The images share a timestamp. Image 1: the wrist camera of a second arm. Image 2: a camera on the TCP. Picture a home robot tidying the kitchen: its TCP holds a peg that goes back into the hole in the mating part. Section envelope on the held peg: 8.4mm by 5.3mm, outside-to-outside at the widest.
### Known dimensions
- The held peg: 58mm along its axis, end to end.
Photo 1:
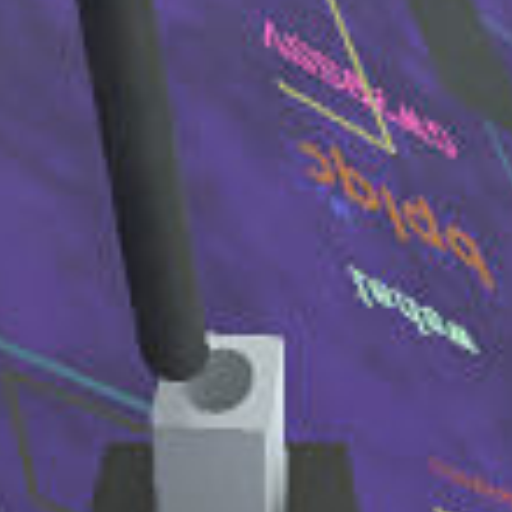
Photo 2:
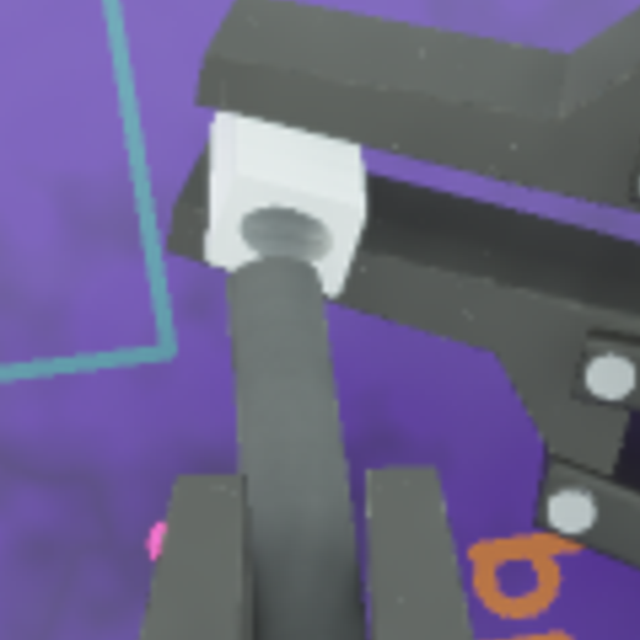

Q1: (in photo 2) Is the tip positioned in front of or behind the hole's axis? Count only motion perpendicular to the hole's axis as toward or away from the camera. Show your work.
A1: Photo 2: tip at [273, 281], hole at [286, 235]
Photo 1: tip at [173, 348], hole at [218, 379]
Let g be the gap along the axis, d the offset away from photo 2's camera, and s the offset to the right in photo 2
s ≈ -1.2 mm
In photo 2 it looks 4.0 mm out along the axis: 0.42 g + 0.91 d + 0.01 s = 4.0
In photo 1 it looks 2.6 mm out along the axis: 0.81 g - 0.1 d - 0.58 s = 2.6
Solving: g = 2.7 mm, d = 3.1 mm
=> Behind
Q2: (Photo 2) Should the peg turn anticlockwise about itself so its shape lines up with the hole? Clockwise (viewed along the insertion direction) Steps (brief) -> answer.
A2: Across its tip, its midline runs from [226, 284] to [320, 278]
Matched to the hole, that would run from [228, 271] to [318, 291]
So it's rolled about 19° anticlockwise
=> No
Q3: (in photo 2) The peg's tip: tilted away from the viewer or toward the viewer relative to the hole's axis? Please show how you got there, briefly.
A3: Tip at [273, 281]
30 mm back along its center line: [294, 477]
If it were straight, that would be at [274, 447]
The difference has a component of 31.4 px away from the viewer
At about 10.87 px/mm, that's 31.4 / 10.87 = 2.9 mm
Its tail end leans asin(2.9 / 30) = 6° that way, so its tip points toward the viewer
=> Toward
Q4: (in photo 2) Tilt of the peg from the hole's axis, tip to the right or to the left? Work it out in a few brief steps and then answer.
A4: Tip at [273, 281]
30 mm back along its center line: [294, 477]
If it were straight, that would be at [274, 447]
The difference has a component of 18.9 px to the right
At about 12.67 px/mm, that's 18.9 / 12.67 = 1.5 mm
Its tail end leans asin(1.5 / 30) = 3° that way, so its tip points to the left
=> Left
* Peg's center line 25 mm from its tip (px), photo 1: [127, 73]
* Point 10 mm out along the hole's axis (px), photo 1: [214, 272]
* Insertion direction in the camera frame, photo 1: [0.02, 0.79, 0.62]
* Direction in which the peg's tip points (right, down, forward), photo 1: [0.10, 0.74, 0.67]
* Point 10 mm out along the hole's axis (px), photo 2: [287, 284]
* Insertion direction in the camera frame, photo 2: [-0.04, -0.50, 0.87]
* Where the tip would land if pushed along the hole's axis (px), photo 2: [273, 268]
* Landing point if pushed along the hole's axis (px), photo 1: [175, 376]
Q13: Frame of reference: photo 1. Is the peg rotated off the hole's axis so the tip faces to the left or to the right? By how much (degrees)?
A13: Right, 5 deg
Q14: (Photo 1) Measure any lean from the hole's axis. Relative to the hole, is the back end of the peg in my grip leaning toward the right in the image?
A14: No
